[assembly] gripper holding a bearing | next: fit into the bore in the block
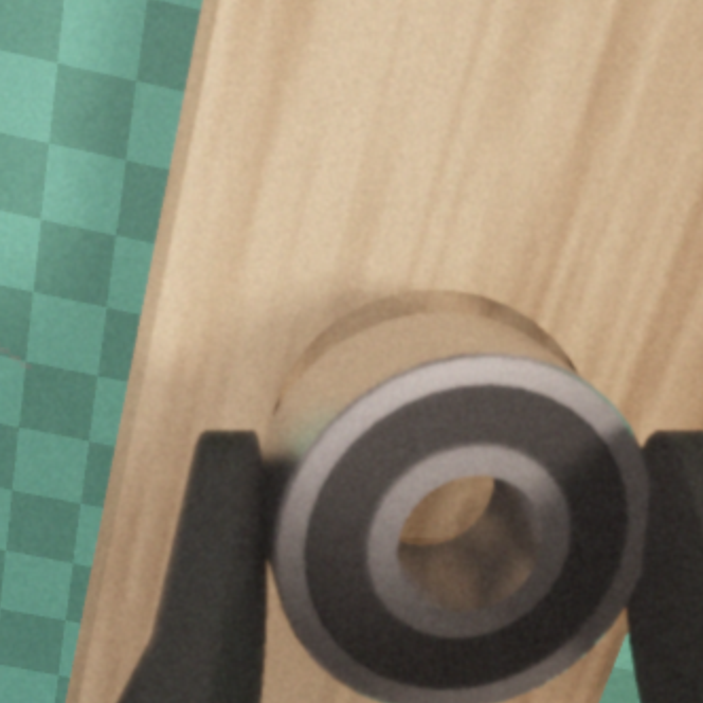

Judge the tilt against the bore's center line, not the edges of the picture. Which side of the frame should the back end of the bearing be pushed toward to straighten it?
Left
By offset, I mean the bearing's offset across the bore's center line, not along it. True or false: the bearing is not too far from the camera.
True
